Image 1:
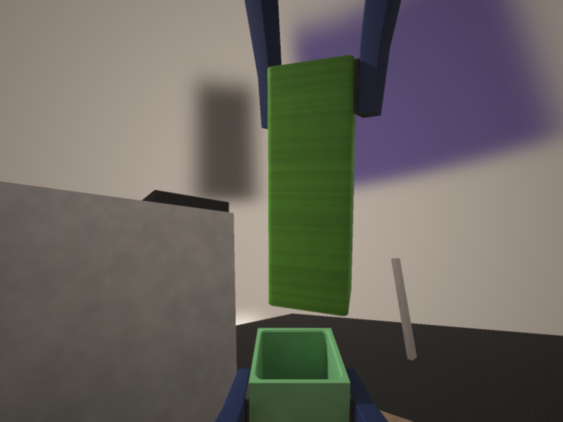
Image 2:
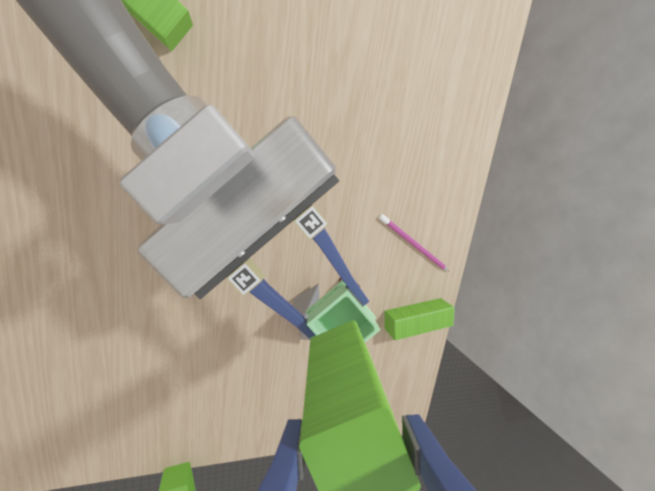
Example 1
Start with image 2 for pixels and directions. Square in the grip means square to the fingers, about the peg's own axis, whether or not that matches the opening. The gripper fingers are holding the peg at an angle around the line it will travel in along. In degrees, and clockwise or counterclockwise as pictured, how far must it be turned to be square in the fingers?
20 degrees, clockwise

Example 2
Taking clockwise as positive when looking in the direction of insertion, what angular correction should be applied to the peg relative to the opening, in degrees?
-18°

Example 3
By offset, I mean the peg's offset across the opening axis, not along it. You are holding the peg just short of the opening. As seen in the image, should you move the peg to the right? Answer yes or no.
Yes

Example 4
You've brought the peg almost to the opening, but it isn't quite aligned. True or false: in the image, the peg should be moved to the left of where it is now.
False

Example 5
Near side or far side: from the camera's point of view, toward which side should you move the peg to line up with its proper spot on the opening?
Near side

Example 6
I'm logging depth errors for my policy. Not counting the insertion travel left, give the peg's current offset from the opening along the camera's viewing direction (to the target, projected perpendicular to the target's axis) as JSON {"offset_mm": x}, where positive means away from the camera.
{"offset_mm": 6}
